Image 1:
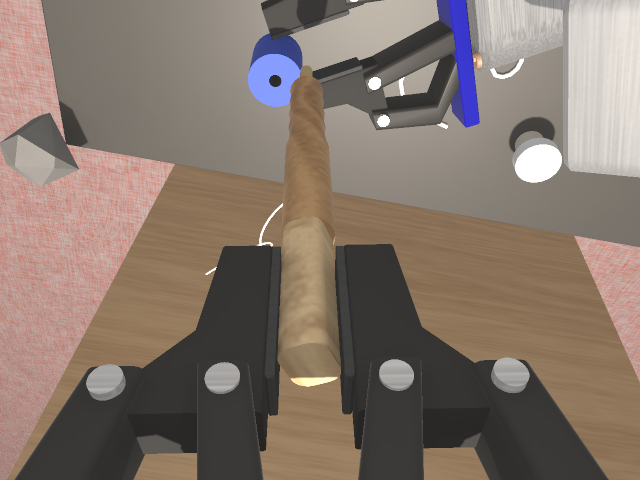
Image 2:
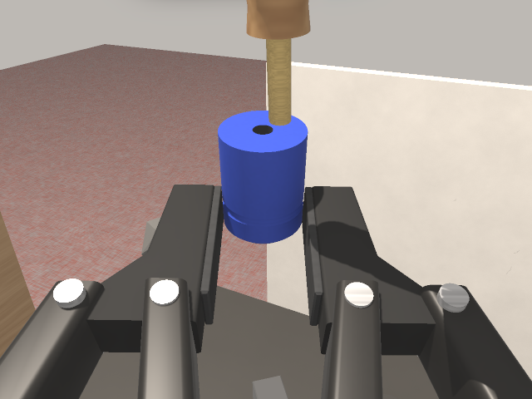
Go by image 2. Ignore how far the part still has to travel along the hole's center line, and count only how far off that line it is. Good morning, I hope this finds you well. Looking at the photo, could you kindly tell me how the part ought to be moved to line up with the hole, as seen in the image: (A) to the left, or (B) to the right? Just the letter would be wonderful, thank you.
A
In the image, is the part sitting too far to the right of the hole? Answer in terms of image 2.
Yes
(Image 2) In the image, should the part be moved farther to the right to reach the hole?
No
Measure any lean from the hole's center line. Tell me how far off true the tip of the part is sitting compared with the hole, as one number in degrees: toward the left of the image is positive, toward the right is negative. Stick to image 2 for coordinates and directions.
-2°
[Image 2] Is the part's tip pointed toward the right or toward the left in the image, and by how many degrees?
Toward the right, 2°
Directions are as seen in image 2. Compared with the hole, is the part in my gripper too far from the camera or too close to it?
It's too close to the camera.
